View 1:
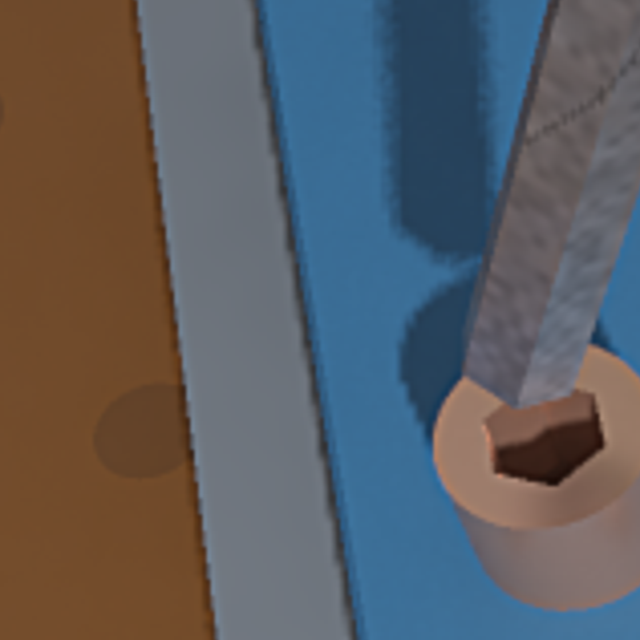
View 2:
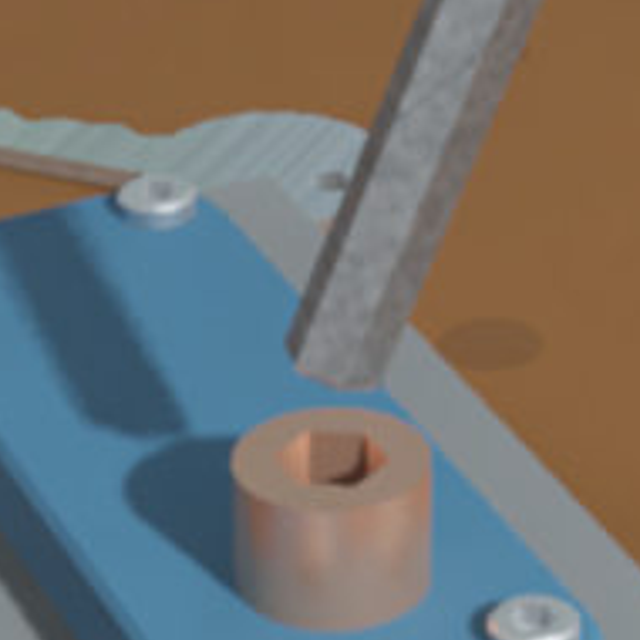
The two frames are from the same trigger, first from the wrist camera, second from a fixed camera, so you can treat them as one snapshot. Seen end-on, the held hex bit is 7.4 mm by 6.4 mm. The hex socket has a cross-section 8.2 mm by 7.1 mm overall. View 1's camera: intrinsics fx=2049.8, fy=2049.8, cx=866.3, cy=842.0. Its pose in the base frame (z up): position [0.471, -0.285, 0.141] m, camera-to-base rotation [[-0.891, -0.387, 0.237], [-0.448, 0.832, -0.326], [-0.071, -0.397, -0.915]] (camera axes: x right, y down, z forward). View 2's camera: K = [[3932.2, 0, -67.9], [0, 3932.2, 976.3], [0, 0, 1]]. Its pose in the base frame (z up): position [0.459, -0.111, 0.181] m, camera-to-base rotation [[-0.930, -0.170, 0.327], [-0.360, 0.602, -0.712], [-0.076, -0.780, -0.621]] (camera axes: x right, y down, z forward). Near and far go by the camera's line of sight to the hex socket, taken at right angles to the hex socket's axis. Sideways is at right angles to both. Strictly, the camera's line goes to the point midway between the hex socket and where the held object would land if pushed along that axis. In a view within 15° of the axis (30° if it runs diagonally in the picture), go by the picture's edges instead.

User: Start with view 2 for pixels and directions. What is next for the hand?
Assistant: Tilt the held hex bit's rear end 22.2° left and 9.2° toward the camera, pivoting on its bottom. Turn it 11.6° counterclockwise, as seen from its rear end. Then guide it straight in.
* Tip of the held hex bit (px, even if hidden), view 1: (516, 365)
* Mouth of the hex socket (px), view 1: (544, 433)
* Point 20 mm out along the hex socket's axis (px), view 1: (463, 214)
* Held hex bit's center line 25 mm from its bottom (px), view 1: (613, 35)
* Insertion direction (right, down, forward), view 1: [0.07, 0.40, 0.92]
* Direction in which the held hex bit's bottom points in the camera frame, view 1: [-0.33, 0.45, 0.83]
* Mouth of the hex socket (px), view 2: (331, 458)
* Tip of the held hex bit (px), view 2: (328, 371)
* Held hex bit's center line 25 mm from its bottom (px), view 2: (468, 34)
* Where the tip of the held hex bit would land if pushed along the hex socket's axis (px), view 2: (330, 459)
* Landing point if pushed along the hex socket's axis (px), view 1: (542, 434)
